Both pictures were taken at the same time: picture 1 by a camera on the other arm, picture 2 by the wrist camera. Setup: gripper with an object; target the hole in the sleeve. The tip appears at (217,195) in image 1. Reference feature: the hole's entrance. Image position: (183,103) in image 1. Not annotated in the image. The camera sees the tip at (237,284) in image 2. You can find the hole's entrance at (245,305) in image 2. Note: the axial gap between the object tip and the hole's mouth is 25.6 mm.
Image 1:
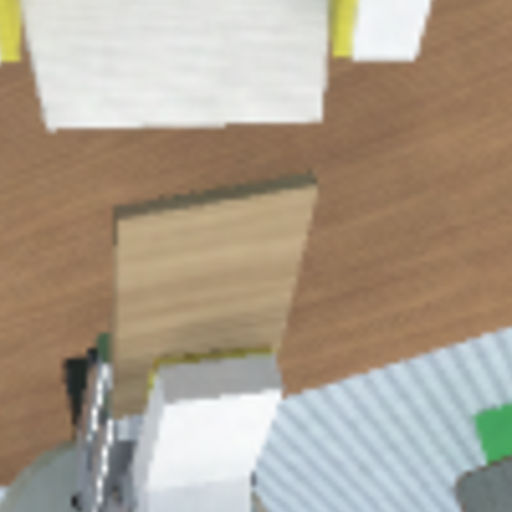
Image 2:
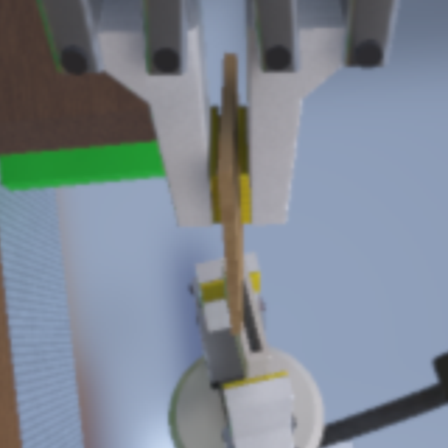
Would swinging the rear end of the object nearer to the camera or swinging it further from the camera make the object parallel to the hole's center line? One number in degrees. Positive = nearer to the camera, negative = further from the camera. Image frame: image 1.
-0.4

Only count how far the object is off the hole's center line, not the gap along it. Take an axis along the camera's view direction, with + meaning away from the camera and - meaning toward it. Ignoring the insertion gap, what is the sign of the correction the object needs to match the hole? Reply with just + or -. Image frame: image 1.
-

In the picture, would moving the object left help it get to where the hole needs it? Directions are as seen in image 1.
Yes

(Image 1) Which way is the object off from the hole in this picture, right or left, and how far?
Right, 4.2 mm

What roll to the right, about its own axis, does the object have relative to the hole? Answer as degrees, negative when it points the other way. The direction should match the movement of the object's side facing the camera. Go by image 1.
14.2
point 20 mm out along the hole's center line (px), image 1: (189,189)
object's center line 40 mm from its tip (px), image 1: (200,326)
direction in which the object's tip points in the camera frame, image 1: [0.08, -0.55, -0.83]
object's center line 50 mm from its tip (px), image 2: (231,168)
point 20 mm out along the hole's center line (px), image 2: (244,278)
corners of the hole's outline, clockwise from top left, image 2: (227,261), (239,259), (263,351), (250,353)
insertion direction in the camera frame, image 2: [-0.02, 0.36, 0.93]
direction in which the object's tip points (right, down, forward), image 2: [0.00, 0.45, 0.89]
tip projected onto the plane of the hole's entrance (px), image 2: (239,318)
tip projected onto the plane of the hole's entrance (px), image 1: (212,86)
